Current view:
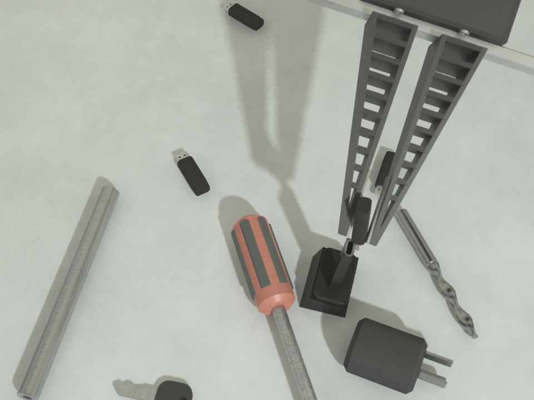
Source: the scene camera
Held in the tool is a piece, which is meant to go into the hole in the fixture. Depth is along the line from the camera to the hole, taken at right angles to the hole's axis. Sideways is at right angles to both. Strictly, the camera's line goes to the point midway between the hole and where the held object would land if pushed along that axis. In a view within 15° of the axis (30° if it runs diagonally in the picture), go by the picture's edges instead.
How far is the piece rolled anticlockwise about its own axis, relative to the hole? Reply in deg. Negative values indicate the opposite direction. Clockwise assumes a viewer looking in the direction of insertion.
0
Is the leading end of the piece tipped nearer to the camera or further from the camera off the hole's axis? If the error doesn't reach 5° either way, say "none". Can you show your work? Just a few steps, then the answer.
Leading end at [358, 244]
30 mm back along its center line: [363, 210]
If it were straight, that would be at [371, 214]
The difference has a component of 1.3 px further from the camera
At about 1.66 px/mm, that's 1.3 / 1.66 = 0.8 mm
Its tail end leans asin(0.8 / 30) = 2° that way, so its leading end points nearer to the camera
Answer: none
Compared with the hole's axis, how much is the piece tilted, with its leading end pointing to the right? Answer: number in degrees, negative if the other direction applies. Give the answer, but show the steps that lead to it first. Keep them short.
Leading end at [358, 244]
30 mm back along its center line: [363, 210]
If it were straight, that would be at [371, 214]
The difference has a component of 9.7 px to the left
At about 2.04 px/mm, that's 9.7 / 2.04 = 4.8 mm
Its tail end leans asin(4.8 / 30) = 9° that way, so its leading end points to the right
Answer: +9
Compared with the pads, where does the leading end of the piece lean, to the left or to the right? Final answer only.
Right
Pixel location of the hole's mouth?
[349, 247]
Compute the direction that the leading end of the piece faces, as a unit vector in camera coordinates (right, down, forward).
[0.01, 0.61, 0.79]
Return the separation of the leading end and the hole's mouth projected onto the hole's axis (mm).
5.4
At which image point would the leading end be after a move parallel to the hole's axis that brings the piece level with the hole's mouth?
[355, 249]
